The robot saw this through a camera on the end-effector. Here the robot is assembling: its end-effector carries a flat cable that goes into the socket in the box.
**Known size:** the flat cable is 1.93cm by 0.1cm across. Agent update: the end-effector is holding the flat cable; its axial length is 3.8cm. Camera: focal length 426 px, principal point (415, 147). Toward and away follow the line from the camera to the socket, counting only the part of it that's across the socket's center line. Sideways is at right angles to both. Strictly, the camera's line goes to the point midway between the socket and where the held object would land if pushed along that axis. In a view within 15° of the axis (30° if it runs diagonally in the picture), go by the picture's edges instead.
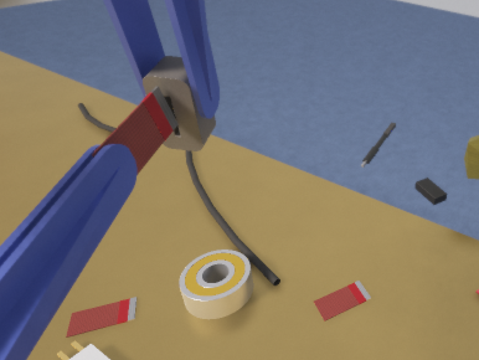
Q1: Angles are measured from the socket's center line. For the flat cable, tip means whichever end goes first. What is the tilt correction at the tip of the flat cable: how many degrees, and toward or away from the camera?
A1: 7° away from the camera

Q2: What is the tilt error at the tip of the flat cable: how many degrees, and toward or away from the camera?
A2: 7° toward the camera

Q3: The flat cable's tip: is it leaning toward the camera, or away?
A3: toward

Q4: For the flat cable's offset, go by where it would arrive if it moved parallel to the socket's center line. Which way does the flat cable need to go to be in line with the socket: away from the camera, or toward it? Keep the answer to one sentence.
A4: It needs to go away from the camera.

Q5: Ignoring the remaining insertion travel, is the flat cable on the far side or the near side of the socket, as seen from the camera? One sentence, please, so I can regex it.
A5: It is on the near side.

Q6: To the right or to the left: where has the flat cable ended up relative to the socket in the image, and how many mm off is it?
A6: To the left, 3.9 mm

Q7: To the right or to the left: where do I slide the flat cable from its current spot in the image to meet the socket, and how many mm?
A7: To the right, 3.9 mm

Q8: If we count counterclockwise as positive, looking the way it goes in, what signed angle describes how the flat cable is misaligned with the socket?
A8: 9°

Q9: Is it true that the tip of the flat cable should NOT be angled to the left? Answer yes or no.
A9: no

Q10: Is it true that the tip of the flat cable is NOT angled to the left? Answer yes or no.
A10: yes
